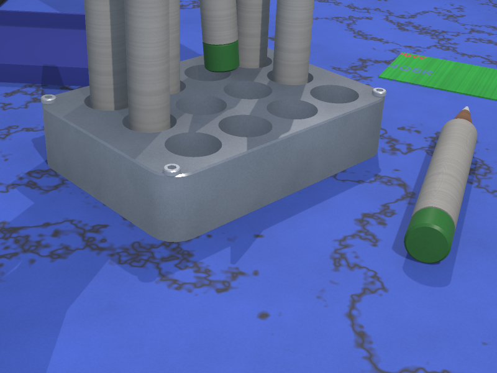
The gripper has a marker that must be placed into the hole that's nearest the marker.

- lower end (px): (222, 67)
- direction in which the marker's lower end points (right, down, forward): [0.05, 0.89, 0.46]
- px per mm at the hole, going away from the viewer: 0.7
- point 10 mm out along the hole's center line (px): (207, 53)
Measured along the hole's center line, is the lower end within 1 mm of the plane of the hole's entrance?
yes
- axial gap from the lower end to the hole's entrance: 1 mm
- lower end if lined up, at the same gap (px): (207, 71)
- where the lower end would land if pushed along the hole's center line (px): (222, 69)
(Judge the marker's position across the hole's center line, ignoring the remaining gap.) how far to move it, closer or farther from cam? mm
closer, 6 mm
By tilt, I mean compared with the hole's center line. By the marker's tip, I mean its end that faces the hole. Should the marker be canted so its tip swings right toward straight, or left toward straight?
Left
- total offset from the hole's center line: 9 mm
